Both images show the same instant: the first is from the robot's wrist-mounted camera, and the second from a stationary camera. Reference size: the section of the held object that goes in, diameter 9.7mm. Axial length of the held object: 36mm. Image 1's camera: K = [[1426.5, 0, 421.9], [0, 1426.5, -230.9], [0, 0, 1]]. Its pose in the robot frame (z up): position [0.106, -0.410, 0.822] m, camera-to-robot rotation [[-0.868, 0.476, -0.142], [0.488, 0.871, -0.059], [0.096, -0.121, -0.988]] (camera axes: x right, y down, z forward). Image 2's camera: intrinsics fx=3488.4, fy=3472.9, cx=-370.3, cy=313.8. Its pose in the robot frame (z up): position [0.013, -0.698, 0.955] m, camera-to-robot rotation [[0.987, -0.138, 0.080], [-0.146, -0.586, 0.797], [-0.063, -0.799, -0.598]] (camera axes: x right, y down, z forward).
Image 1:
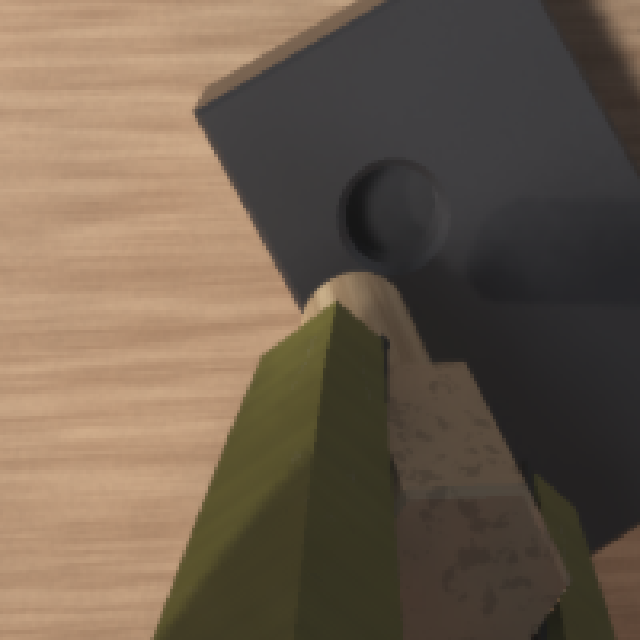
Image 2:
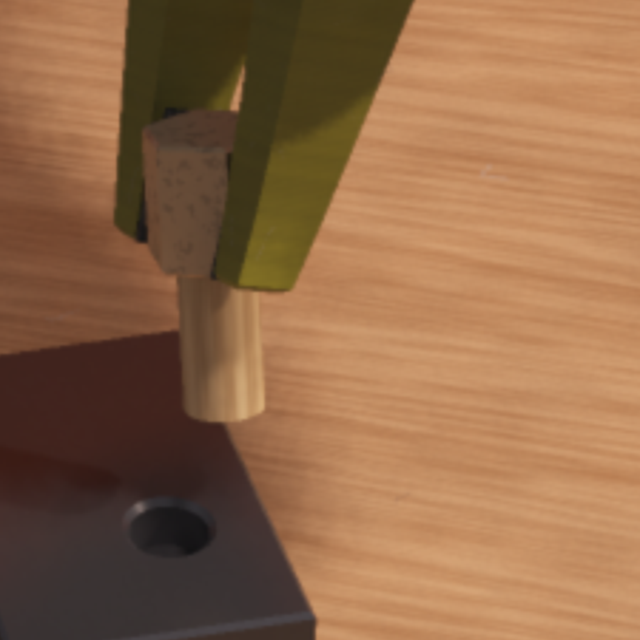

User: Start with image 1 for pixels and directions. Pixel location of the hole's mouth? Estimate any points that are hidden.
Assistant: (393, 216)

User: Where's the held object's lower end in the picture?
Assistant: (353, 322)

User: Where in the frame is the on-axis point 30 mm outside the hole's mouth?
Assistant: (421, 285)

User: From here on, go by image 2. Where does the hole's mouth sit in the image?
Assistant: (169, 526)

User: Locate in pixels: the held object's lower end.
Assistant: (224, 406)

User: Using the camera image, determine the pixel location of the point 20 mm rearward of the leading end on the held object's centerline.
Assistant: (216, 253)

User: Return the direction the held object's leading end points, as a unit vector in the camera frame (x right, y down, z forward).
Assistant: [0.11, 0.93, 0.35]

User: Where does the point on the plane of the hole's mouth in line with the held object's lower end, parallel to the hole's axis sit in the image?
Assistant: (219, 501)

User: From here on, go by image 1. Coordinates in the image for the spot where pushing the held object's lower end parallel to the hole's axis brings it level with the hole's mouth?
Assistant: (346, 283)

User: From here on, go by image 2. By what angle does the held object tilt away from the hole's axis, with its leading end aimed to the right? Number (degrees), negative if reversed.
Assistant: 5

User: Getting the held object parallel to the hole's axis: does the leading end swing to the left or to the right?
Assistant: Left

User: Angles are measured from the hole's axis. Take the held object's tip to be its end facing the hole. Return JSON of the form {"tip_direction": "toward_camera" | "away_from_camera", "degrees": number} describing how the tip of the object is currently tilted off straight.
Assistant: {"tip_direction": "toward_camera", "degrees": 16}

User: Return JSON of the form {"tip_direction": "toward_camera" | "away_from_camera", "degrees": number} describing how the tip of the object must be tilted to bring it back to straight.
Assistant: {"tip_direction": "away_from_camera", "degrees": 16}

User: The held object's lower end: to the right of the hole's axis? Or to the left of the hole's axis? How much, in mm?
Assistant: 6 mm right

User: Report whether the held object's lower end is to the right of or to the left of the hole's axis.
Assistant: Right

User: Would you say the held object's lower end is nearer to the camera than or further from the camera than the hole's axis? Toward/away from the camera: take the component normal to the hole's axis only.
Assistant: Further

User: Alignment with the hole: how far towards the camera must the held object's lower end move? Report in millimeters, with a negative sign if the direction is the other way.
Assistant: 5
